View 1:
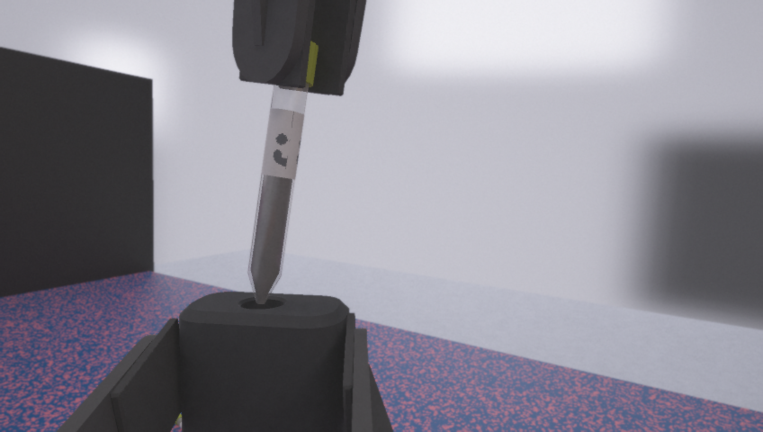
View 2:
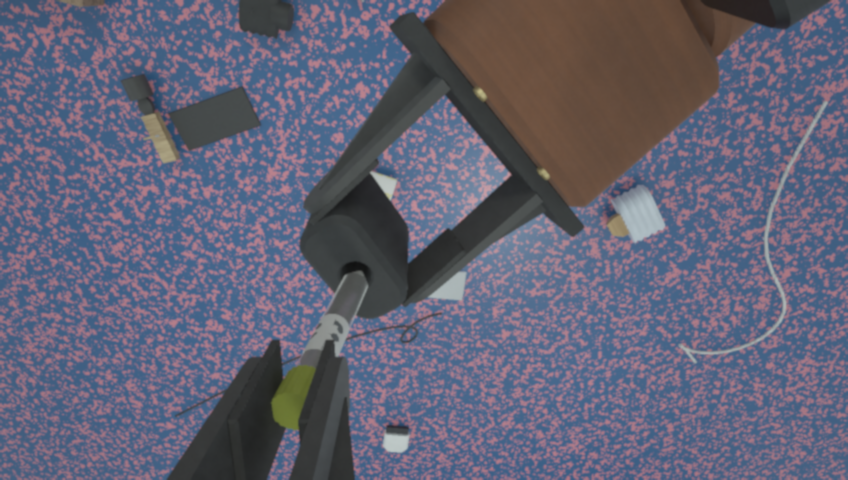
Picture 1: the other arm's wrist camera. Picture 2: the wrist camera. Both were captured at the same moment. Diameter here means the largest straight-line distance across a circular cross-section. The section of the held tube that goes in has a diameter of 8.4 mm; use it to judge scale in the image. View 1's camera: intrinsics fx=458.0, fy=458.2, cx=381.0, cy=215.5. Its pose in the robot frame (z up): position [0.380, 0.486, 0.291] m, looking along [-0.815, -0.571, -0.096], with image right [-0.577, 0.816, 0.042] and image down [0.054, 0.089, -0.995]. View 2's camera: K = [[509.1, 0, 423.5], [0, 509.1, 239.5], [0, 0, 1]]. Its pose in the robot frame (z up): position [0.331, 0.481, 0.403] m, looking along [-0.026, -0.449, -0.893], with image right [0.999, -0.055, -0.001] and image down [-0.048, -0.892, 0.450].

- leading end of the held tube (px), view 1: [260, 303]
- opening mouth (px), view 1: [262, 302]
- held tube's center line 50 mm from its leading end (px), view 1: [288, 105]
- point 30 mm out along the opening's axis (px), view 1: [261, 185]
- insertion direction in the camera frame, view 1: [-0.01, 1.00, 0.09]
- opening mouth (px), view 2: [355, 276]
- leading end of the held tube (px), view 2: [359, 273]
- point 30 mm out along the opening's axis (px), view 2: [344, 332]
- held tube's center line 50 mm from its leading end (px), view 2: [314, 367]
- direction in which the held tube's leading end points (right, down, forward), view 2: [0.11, -0.40, 0.91]
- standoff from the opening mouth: 0 mm
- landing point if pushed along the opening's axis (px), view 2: [359, 273]
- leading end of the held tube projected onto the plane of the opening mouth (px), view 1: [260, 304]
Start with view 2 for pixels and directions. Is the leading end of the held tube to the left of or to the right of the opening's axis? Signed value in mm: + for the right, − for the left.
1
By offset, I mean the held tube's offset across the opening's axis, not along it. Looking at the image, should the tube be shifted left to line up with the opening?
Yes
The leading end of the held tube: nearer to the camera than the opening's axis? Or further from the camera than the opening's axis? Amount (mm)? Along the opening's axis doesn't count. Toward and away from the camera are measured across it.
nearer, 1 mm
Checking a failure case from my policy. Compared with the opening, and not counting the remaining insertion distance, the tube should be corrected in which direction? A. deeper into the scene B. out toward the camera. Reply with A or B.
A
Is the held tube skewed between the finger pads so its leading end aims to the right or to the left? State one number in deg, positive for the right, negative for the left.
7
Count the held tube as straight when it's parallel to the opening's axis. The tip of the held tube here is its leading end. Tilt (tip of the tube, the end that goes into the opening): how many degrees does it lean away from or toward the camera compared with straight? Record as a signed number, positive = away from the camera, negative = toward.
3°
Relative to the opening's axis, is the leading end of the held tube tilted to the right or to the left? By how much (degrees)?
right, 8 degrees
